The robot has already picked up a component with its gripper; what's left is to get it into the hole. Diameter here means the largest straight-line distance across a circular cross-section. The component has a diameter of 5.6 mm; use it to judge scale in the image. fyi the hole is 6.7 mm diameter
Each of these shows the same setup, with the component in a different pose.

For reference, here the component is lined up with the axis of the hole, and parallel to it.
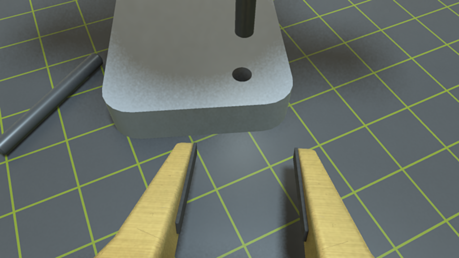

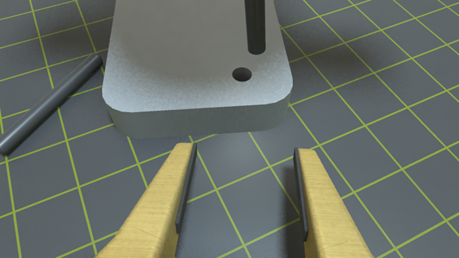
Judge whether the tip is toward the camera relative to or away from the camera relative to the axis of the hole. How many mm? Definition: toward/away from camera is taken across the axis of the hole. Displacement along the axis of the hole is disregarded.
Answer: Away, 1.3 mm

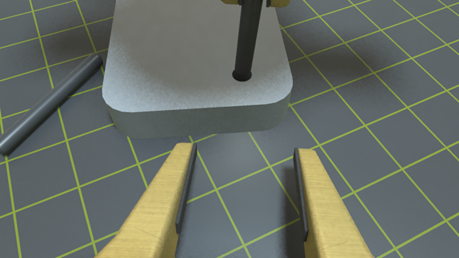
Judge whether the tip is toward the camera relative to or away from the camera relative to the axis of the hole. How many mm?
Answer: Away, 1.7 mm
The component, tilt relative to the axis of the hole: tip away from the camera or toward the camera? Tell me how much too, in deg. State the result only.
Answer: Away, 3°

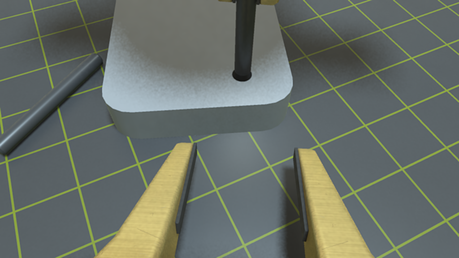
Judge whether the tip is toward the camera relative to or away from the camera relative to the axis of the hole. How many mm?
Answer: Away, 1.4 mm
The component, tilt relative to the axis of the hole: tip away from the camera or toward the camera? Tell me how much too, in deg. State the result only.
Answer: 0°

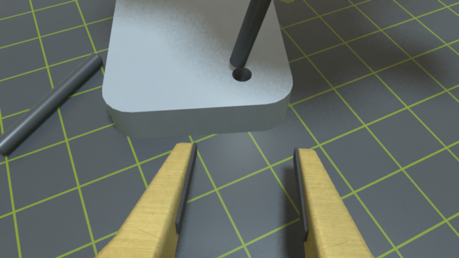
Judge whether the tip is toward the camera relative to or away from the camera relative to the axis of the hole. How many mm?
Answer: Away, 3.2 mm
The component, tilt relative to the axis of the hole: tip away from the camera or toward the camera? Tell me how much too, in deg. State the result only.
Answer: Toward, 4°

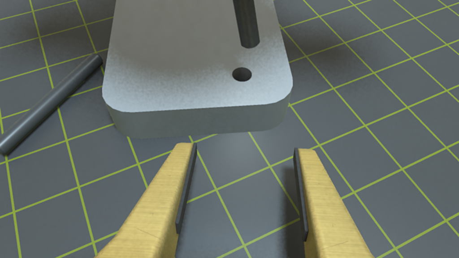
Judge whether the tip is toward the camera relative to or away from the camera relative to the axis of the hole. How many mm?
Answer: Toward, 3.5 mm
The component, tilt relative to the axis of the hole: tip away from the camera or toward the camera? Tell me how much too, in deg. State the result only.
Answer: Toward, 14°

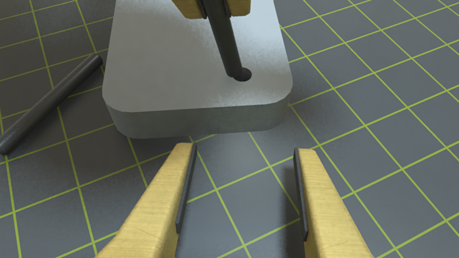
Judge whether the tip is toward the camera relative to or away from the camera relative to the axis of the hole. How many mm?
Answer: Toward, 0.4 mm
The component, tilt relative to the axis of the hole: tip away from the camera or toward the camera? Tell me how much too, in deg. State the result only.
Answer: Away, 11°

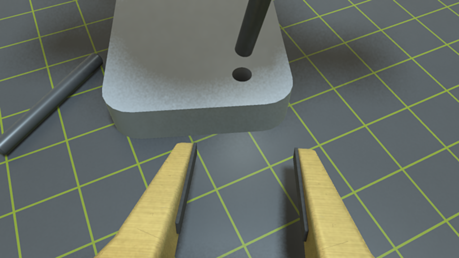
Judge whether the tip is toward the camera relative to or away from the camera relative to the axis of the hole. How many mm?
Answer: 0.0 mm
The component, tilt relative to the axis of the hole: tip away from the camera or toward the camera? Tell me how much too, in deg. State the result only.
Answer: Away, 7°
